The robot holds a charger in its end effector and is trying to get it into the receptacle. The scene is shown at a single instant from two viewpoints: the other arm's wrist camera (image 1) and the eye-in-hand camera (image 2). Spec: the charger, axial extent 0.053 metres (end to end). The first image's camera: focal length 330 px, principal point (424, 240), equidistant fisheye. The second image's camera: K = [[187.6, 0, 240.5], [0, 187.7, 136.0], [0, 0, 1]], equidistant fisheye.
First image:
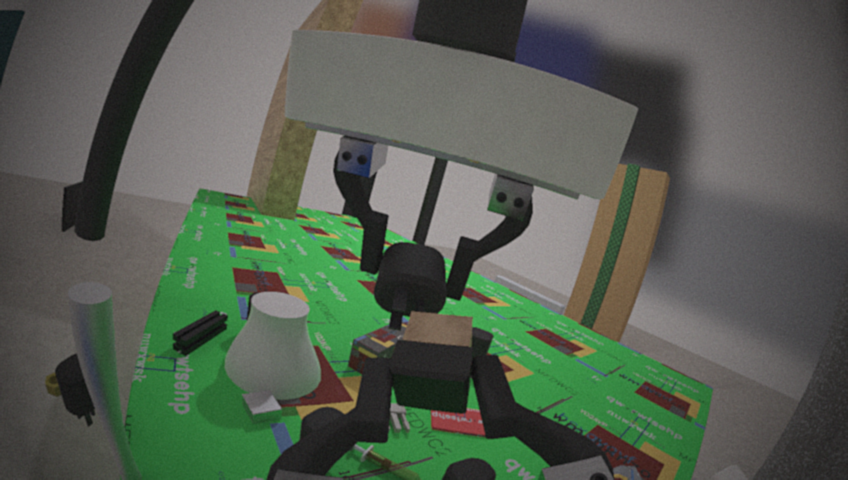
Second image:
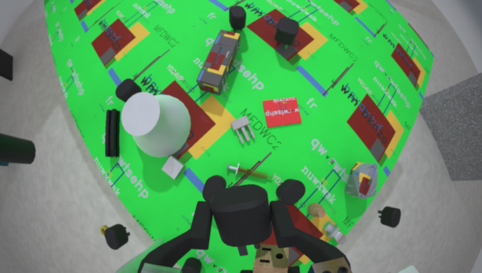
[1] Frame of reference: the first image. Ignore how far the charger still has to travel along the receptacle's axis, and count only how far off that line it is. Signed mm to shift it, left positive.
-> -17.2 mm
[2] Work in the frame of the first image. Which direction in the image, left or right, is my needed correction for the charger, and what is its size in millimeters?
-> Right, 17.2 mm
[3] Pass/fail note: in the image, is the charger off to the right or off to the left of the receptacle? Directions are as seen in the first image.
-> Off to the left
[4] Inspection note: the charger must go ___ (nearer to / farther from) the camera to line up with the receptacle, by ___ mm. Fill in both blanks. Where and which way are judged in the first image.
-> Nearer to, 5.2 mm
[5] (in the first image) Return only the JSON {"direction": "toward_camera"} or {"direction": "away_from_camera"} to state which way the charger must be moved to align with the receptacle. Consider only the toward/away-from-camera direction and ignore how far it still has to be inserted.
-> {"direction": "toward_camera"}
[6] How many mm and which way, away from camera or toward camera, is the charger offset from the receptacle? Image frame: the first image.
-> 5.2 mm away from the camera.
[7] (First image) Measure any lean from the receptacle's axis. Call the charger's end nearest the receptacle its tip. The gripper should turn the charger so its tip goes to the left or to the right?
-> So the tip goes to the left.
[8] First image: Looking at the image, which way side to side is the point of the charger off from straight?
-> Right
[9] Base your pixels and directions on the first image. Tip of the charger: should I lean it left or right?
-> Left.
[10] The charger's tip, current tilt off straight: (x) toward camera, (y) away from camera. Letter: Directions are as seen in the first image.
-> x
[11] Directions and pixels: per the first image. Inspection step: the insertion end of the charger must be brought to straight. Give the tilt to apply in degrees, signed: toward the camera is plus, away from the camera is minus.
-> -3°
